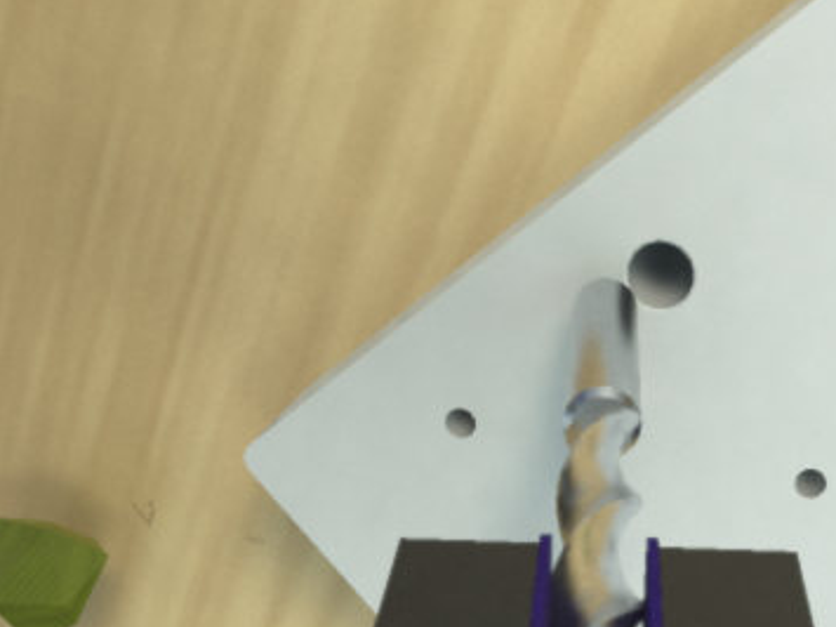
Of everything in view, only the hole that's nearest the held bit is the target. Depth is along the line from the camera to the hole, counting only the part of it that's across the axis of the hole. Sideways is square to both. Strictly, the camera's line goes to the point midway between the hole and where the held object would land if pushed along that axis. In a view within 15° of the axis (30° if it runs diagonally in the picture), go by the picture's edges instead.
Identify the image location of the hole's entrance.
(660, 276)
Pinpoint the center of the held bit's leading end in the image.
(605, 308)
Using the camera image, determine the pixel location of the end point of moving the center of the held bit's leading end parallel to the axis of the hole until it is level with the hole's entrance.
(609, 300)
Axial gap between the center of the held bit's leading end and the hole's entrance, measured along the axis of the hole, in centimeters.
0.42 cm
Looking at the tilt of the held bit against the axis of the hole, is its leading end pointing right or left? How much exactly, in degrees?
Left, 8°
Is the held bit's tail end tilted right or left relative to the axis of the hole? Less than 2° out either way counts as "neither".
Right
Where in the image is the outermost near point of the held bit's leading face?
(615, 285)
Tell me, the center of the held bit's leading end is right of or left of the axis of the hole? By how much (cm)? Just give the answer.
Left, 0.50 cm
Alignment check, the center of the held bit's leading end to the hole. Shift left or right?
Right
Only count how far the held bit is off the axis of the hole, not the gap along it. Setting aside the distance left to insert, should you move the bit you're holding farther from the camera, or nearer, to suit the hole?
Nearer
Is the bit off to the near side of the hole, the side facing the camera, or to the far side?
far
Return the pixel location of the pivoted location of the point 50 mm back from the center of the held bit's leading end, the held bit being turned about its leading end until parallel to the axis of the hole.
(541, 433)
